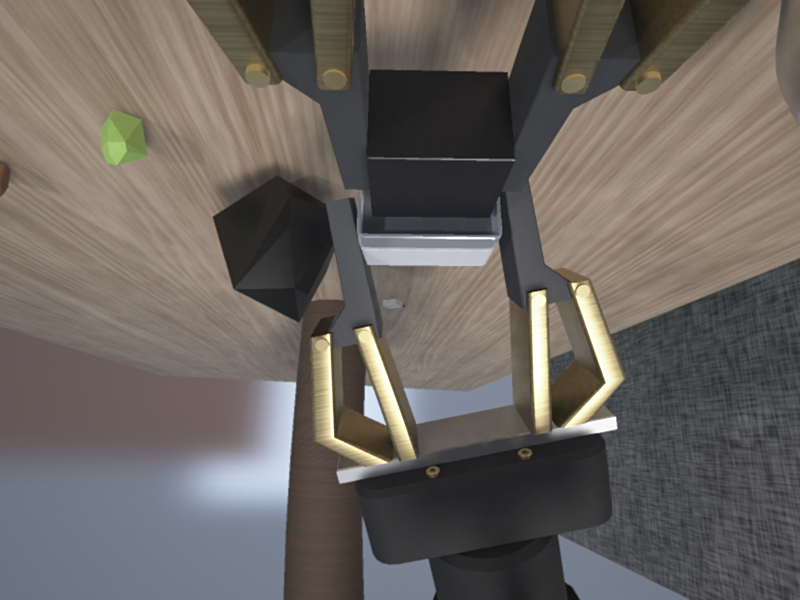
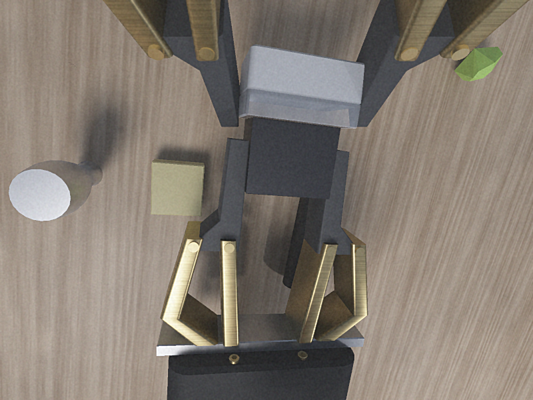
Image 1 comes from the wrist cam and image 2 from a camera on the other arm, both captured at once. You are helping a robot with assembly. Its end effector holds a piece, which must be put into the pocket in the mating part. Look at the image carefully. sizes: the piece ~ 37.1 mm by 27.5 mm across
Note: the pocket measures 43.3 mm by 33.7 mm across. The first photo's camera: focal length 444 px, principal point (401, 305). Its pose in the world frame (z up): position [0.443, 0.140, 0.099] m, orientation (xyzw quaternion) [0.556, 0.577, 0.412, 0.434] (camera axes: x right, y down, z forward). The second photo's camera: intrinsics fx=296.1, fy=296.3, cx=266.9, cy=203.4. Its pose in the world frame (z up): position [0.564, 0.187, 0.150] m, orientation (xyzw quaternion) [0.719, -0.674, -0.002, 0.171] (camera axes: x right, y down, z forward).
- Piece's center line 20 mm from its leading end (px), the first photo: (436, 139)
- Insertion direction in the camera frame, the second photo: [0.11, -0.97, -0.23]
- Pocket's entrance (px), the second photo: (292, 122)

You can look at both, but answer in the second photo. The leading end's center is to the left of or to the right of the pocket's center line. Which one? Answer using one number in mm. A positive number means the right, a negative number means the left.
-1

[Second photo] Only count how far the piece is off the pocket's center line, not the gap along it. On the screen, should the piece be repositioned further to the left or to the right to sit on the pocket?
It should be repositioned further to the right.
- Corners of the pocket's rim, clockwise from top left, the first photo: (363, 141), (492, 143), (498, 235), (360, 233)
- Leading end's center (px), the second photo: (289, 123)
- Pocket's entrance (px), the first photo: (429, 186)
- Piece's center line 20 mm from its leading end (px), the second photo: (284, 167)
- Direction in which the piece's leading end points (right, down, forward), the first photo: [-0.02, 0.28, 0.96]
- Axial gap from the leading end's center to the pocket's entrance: 0 mm

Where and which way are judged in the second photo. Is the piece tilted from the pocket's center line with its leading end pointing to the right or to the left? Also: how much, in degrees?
0 degrees
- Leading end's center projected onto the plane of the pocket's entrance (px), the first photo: (430, 179)
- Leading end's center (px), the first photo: (430, 179)

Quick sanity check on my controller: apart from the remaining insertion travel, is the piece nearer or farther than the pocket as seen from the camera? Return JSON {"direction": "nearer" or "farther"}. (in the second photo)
{"direction": "farther"}

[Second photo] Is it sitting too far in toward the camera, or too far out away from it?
Too far out away from it
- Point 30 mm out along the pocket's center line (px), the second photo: (283, 189)
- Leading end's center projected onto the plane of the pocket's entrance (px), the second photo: (289, 122)

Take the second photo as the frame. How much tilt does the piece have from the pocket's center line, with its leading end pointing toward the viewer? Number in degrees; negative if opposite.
0
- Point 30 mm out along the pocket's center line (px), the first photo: (438, 124)

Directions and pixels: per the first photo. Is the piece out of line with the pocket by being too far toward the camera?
No

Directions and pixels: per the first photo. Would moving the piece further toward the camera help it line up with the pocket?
Yes
